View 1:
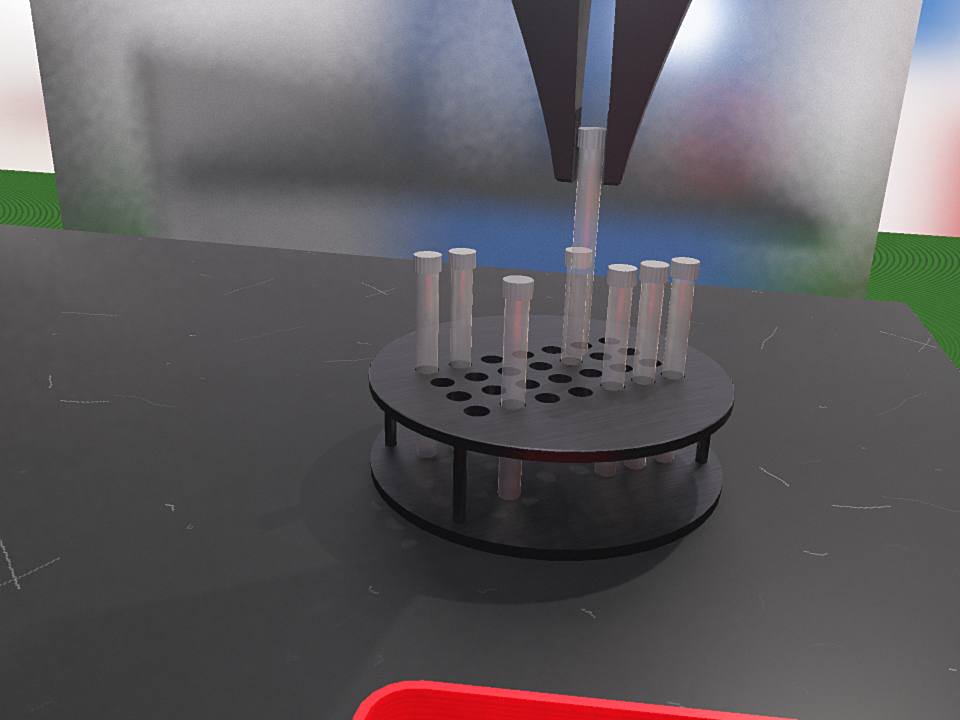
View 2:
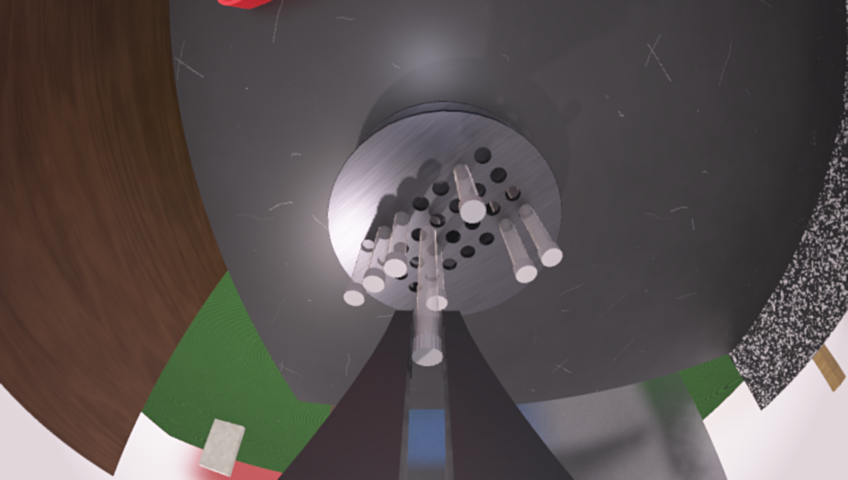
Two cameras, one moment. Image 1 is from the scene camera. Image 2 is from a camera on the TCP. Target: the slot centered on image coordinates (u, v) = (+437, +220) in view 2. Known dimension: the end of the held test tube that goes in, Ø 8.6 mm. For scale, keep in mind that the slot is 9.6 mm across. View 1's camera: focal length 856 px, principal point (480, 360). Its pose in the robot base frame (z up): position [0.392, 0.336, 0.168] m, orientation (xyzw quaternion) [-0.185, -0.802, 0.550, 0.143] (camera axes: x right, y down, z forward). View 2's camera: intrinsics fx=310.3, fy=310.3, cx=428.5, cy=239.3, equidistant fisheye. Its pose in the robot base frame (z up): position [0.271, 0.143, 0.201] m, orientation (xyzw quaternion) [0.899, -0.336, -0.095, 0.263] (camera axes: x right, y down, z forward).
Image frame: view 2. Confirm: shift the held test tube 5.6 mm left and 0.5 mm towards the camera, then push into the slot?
Not yet. That move goes the wrong way. Shift the held test tube 5.6 mm right and 0.5 mm towards the camera. Then guide it straight in.
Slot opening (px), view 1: (559, 378)
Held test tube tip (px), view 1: (576, 352)
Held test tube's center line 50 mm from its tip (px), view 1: (585, 226)
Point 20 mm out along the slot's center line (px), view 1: (563, 330)
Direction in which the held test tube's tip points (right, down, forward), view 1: [-0.03, 0.93, 0.38]
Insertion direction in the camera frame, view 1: [-0.03, 0.93, 0.35]
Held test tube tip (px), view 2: (428, 231)
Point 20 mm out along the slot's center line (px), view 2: (438, 239)
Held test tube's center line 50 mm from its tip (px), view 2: (427, 291)
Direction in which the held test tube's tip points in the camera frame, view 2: [0.00, -0.52, 0.85]
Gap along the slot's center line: 11.2 mm
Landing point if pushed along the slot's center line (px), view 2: (428, 222)
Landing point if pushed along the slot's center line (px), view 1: (574, 379)
